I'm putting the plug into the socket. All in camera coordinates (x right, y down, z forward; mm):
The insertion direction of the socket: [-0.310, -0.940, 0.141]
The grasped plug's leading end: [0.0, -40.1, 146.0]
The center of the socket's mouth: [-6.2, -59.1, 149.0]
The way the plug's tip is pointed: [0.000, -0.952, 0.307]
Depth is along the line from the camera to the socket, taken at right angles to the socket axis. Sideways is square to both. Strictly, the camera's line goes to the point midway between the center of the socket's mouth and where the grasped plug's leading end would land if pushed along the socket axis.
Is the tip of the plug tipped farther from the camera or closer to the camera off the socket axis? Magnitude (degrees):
Farther, 12°
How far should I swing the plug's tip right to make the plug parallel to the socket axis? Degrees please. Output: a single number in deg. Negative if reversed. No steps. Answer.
-16
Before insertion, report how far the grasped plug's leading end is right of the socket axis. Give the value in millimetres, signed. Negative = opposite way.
-0.1
